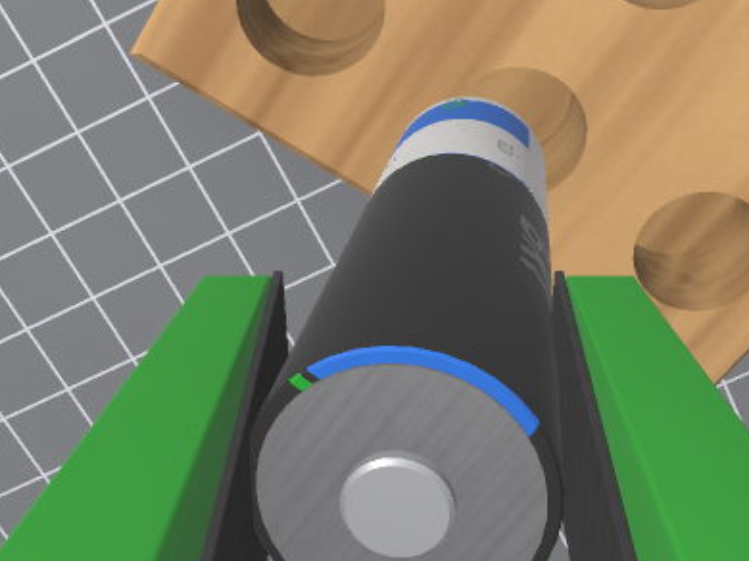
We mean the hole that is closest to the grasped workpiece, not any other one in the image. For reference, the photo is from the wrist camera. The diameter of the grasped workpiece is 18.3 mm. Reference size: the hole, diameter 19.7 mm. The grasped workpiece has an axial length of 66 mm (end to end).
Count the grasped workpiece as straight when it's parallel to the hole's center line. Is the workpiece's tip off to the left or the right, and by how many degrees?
The right, 4°

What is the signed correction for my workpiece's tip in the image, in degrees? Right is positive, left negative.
-4°

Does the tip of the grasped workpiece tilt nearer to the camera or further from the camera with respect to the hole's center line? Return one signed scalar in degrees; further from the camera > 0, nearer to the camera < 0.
8

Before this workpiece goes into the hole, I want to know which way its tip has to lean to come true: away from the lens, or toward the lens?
Toward the lens

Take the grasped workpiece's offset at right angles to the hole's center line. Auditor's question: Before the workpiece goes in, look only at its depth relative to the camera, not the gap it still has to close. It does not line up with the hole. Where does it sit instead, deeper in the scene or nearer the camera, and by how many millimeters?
Nearer the camera, 2.7 mm

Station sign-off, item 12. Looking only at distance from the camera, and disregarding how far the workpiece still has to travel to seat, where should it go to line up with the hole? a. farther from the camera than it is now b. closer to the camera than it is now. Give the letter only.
a

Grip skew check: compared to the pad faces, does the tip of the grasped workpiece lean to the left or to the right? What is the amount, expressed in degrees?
right, 6 degrees

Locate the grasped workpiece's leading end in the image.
x=469, y=169

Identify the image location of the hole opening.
x=515, y=135

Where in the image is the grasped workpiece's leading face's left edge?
x=395, y=176

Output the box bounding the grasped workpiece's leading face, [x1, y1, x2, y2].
[394, 96, 544, 240]

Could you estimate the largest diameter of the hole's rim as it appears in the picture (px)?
143 px

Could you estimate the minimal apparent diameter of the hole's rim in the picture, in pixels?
131 px

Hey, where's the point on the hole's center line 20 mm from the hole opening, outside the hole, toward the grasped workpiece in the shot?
x=526, y=197

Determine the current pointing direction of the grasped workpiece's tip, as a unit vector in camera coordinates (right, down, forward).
[0.11, -0.27, 0.96]

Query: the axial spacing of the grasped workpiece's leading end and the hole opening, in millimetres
16.0 mm

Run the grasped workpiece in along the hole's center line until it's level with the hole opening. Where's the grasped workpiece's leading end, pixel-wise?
x=466, y=122

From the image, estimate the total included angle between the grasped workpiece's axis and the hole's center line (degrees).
9 degrees
